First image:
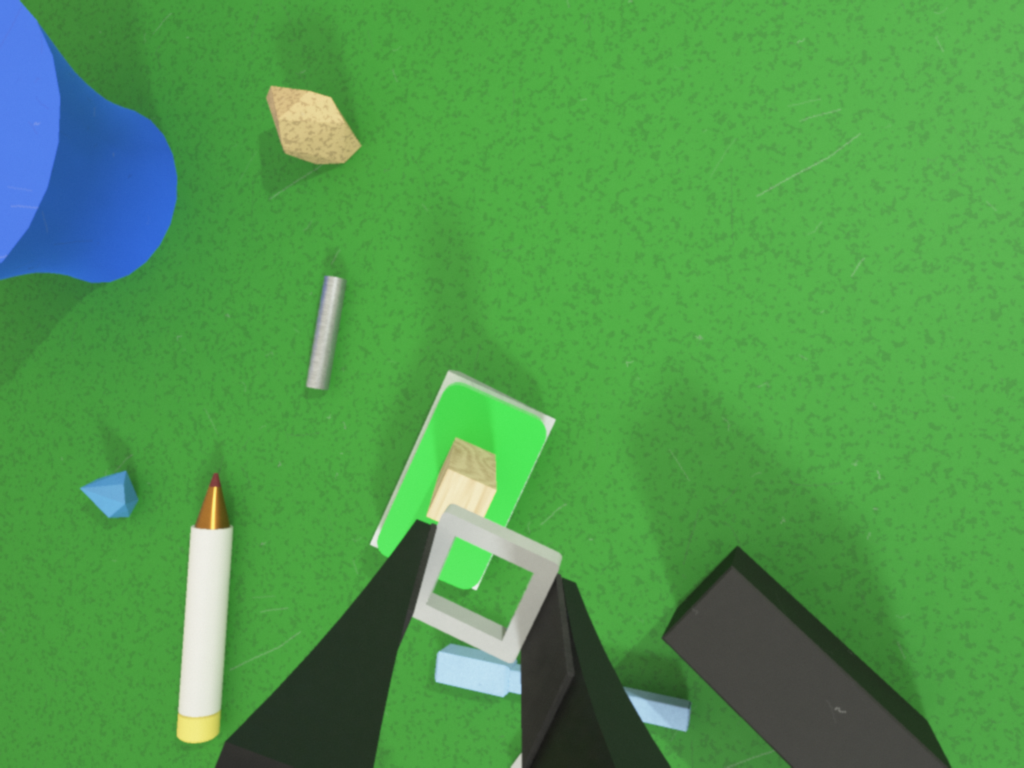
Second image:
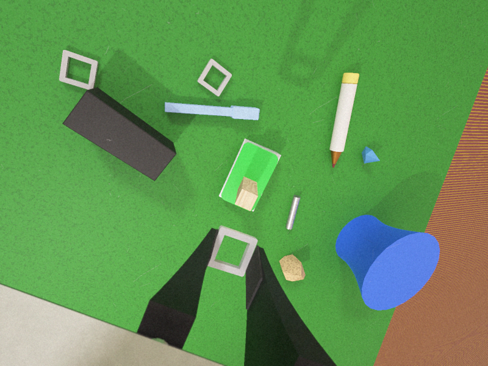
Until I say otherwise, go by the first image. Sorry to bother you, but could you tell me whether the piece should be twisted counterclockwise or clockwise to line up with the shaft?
Clockwise

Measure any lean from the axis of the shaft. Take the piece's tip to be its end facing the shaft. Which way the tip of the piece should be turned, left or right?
It should be turned to the left.

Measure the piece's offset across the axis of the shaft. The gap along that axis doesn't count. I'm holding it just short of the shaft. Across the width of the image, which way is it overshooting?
To the right.

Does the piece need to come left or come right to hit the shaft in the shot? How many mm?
Left, 6.6 mm

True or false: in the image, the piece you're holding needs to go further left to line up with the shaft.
True

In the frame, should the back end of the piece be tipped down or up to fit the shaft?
up

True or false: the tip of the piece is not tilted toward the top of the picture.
False

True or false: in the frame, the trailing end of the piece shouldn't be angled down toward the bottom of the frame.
True

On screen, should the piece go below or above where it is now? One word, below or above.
below

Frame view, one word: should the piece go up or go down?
down

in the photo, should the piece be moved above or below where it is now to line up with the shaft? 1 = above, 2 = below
2
